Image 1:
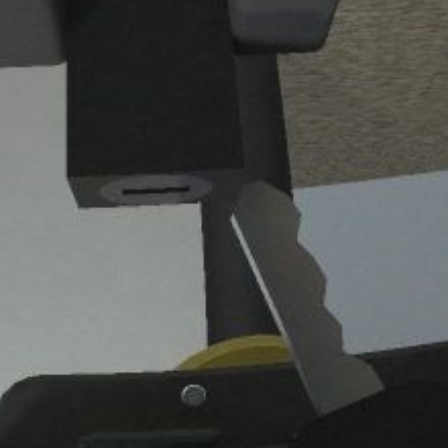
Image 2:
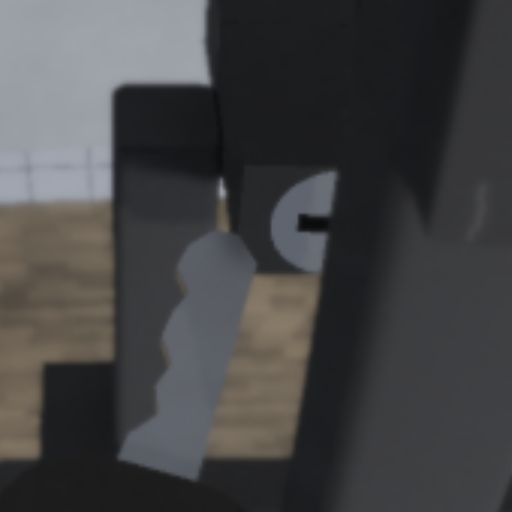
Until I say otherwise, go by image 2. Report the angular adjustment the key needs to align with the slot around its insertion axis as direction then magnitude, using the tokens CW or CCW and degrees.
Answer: CCW 5.6
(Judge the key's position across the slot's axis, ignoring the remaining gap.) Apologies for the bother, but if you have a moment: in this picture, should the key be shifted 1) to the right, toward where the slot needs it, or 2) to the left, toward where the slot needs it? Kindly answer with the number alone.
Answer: 1
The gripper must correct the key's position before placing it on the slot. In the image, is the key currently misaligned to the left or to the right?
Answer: To the left
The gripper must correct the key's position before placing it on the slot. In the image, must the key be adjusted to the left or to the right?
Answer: To the right
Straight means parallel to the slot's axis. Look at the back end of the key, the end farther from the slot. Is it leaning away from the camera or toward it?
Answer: Away
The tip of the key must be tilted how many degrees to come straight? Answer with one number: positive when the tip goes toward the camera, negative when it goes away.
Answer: -8.1°
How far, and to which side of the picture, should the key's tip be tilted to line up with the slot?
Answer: 18.6° to the left
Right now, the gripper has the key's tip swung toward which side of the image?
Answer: Right
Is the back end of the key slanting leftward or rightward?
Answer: It slants leftward.
